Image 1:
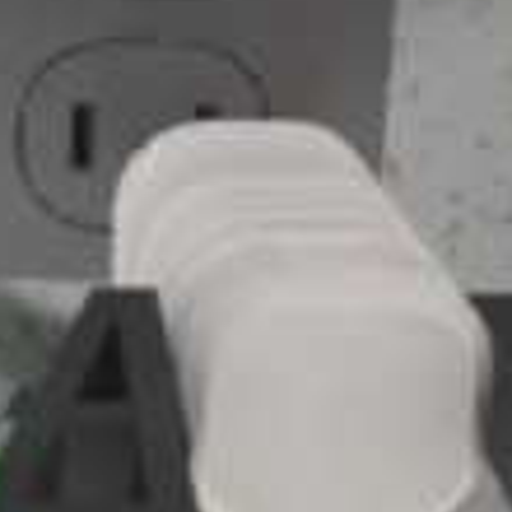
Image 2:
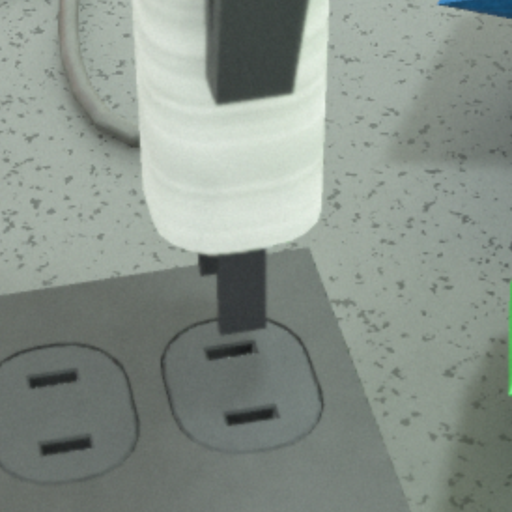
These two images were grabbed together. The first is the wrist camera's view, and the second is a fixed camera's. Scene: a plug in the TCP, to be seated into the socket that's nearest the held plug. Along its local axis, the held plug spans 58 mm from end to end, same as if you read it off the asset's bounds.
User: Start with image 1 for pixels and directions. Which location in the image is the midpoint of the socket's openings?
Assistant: (142, 138)
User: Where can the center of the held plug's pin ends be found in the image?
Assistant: (207, 170)
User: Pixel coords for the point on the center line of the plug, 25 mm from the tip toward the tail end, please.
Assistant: (254, 259)
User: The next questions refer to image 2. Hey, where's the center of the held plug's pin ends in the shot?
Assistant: (231, 300)
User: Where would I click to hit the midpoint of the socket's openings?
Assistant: (240, 381)
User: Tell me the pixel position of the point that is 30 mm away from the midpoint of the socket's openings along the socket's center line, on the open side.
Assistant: (242, 222)
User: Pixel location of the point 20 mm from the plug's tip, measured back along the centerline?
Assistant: (230, 184)
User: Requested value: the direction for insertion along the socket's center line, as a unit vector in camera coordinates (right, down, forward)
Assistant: [0.07, 0.70, 0.71]
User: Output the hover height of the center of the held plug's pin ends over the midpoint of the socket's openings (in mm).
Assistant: 10.7
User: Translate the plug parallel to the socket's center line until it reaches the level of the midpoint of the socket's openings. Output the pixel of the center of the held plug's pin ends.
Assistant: (231, 353)
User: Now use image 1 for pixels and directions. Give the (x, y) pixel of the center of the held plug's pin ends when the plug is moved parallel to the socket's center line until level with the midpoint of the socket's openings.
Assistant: (196, 138)
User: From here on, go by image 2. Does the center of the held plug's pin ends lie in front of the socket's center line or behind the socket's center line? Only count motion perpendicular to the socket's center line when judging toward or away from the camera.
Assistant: behind
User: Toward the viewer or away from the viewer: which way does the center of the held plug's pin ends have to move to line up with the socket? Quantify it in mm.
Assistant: 5.4 mm toward
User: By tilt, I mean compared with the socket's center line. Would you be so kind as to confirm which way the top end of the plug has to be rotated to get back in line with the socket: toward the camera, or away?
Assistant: Toward
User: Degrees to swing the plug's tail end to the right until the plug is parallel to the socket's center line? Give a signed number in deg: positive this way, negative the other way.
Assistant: 1
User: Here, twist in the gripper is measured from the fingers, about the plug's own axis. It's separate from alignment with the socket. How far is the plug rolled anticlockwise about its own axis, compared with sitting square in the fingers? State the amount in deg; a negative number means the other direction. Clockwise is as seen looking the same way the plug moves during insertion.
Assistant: 0
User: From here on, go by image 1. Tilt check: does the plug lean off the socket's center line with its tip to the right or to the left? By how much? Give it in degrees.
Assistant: 3° left
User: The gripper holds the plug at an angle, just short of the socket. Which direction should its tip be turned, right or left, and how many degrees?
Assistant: Right, 3 degrees
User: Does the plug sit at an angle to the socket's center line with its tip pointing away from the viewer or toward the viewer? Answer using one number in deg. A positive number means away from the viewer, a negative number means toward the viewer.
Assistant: -1
